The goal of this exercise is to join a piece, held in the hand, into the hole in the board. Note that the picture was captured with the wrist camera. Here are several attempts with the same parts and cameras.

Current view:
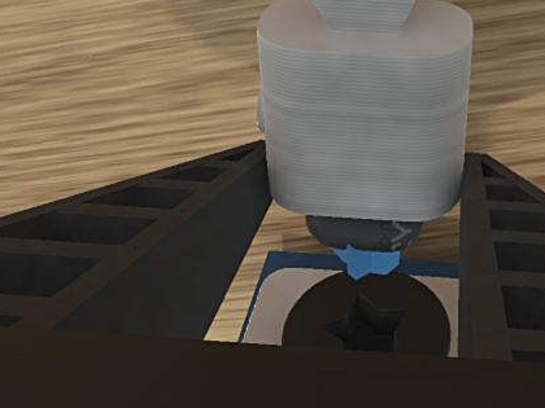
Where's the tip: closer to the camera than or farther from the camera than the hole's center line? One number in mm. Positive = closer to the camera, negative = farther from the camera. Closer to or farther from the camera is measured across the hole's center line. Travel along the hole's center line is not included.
0.0

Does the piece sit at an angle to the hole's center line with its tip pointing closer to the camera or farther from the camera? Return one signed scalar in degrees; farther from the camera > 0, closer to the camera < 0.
0

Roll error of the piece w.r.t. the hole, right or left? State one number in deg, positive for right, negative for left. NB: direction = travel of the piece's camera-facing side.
0

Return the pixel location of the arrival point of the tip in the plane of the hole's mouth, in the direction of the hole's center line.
[367, 329]

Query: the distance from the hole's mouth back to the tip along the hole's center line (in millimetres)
16.2

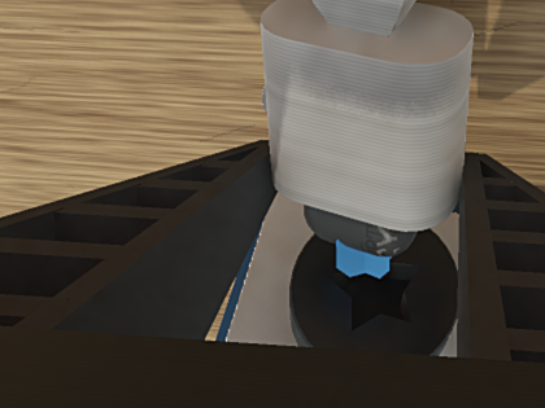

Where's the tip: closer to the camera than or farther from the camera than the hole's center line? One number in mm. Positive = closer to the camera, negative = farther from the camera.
-0.8

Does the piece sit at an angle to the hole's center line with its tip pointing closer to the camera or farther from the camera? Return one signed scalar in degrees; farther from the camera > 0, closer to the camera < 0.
-20

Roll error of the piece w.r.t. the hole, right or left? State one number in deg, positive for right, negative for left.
-14

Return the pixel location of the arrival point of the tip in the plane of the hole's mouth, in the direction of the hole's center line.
[364, 279]

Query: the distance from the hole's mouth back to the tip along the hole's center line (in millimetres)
7.1

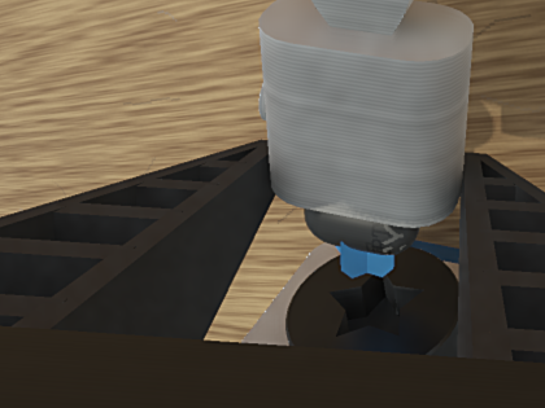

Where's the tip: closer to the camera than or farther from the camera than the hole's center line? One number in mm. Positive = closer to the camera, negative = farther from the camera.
-2.2

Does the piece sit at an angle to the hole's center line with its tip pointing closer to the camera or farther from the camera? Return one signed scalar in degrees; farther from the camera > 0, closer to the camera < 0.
5

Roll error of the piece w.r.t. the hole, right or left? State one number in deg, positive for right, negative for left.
9

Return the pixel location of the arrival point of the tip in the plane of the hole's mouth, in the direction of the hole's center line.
[372, 293]

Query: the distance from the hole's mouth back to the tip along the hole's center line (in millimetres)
7.0

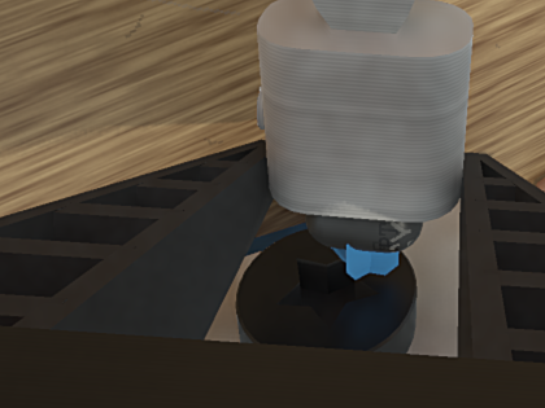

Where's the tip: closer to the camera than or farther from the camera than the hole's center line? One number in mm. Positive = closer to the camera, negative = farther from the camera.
-1.4

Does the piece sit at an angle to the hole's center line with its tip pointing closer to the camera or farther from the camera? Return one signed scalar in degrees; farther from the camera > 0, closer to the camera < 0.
0

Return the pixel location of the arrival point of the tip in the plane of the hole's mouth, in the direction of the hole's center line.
[367, 277]

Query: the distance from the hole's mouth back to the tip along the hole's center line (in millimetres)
3.4

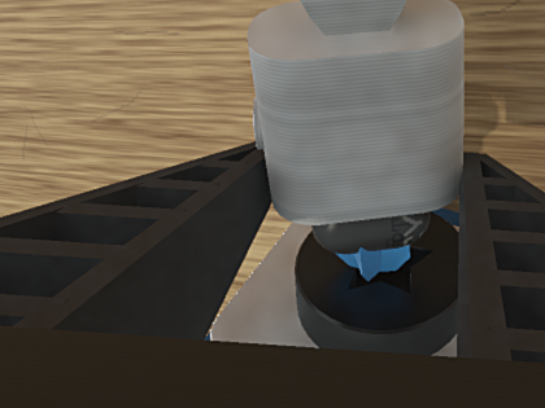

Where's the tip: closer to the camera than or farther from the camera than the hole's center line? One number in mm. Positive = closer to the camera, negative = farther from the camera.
1.0

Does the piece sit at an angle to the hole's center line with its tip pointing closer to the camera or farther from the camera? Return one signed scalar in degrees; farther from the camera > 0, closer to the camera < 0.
0

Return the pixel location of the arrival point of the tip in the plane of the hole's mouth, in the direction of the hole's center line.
[374, 263]

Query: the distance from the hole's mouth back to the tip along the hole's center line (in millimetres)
0.4

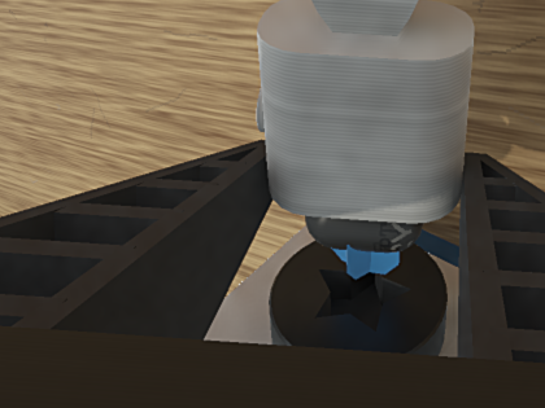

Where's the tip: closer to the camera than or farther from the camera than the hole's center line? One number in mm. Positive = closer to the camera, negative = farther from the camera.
-1.9

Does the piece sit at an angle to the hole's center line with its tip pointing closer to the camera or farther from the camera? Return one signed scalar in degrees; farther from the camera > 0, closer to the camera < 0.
1

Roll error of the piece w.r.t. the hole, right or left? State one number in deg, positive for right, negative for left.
28

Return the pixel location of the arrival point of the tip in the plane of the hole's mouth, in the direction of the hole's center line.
[366, 282]

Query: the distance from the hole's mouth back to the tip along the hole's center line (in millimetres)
4.8

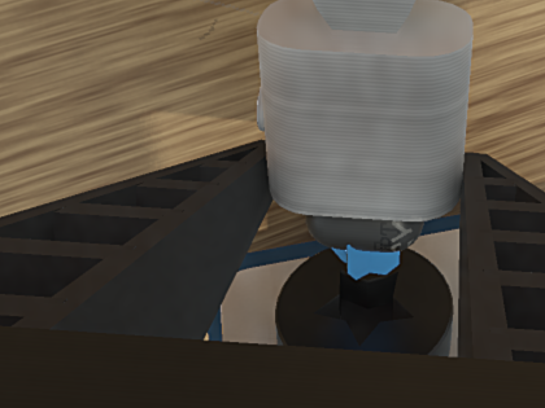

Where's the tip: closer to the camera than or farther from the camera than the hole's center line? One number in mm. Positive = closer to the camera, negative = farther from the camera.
-2.5

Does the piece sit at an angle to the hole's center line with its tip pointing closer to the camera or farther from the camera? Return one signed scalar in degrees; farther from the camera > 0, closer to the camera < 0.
0

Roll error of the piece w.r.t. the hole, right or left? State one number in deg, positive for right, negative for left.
-20

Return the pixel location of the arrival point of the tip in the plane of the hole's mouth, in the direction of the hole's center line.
[367, 290]

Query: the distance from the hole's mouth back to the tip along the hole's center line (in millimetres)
6.7
